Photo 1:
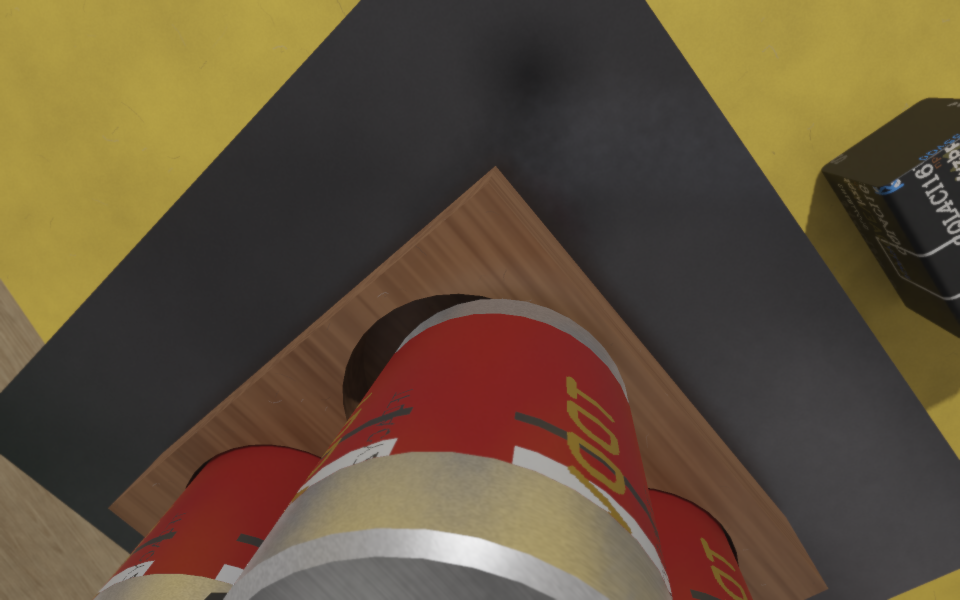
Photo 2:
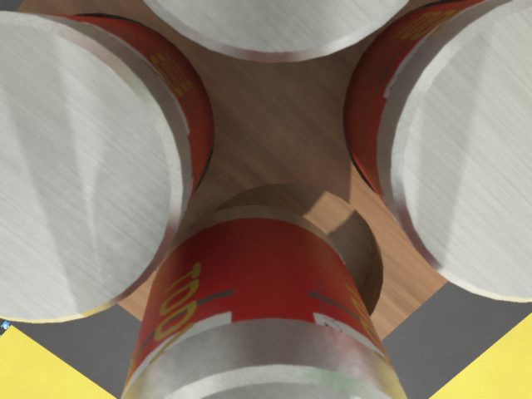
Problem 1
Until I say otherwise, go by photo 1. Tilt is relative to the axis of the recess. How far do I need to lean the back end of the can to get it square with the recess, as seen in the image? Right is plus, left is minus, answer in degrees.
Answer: 4°

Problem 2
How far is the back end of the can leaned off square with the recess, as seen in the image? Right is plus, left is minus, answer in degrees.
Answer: -4°

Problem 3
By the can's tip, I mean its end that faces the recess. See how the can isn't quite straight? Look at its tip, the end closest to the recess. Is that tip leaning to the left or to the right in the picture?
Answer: Right

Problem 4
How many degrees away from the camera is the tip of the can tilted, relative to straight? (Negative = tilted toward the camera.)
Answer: 2°

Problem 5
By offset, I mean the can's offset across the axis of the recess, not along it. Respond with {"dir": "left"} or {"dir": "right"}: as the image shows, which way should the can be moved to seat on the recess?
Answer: {"dir": "left"}

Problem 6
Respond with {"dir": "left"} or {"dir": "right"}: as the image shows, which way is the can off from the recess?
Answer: {"dir": "right"}

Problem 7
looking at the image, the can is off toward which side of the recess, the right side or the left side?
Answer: the right side

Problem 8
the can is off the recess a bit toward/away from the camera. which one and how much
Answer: toward, 4 mm
